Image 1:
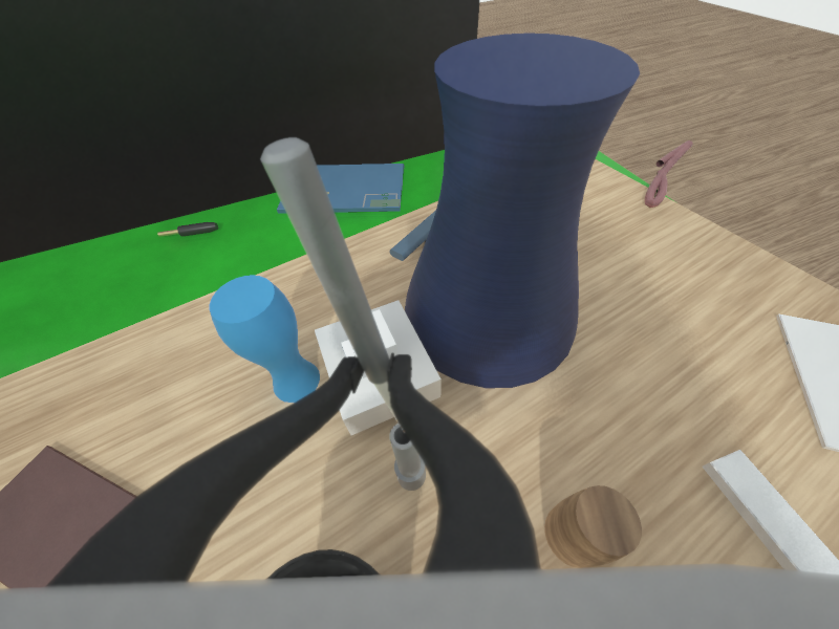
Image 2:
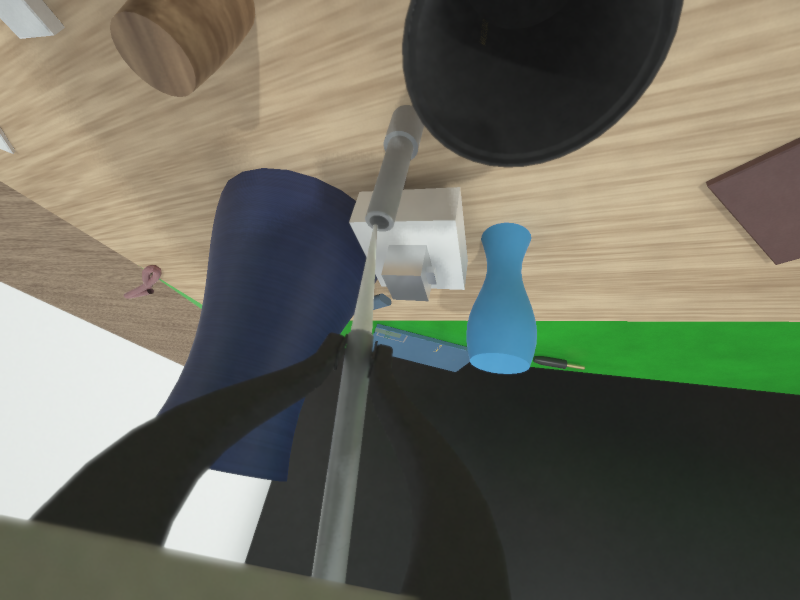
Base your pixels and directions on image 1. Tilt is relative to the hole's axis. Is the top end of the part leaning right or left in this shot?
Left.

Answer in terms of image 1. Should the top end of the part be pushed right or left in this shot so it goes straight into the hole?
Right.

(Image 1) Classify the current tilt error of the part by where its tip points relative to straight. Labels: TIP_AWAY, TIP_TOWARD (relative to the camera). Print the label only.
TIP_TOWARD

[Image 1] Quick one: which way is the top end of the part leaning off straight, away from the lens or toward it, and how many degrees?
Away from the lens, 6°

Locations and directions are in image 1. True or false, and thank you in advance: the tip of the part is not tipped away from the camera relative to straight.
True

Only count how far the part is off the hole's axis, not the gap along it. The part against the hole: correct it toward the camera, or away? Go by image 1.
toward the camera

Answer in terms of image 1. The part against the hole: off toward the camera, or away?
away

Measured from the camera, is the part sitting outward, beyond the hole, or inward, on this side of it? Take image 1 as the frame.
Outward

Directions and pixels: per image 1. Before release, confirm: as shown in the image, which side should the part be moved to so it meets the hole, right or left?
Left
